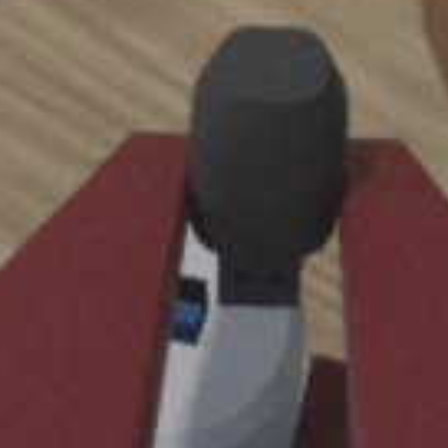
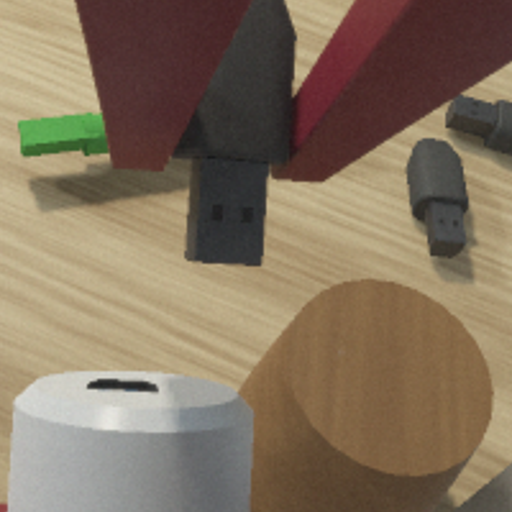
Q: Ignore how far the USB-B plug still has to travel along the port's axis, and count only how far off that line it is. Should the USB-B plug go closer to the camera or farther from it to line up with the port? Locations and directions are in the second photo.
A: Farther
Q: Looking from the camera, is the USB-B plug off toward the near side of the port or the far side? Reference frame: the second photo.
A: Near side
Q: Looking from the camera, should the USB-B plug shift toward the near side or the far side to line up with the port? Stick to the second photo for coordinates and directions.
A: Far side
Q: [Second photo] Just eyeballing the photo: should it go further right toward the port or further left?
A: It should go further left.
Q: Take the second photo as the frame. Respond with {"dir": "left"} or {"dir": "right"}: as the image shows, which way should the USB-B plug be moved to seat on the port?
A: {"dir": "left"}
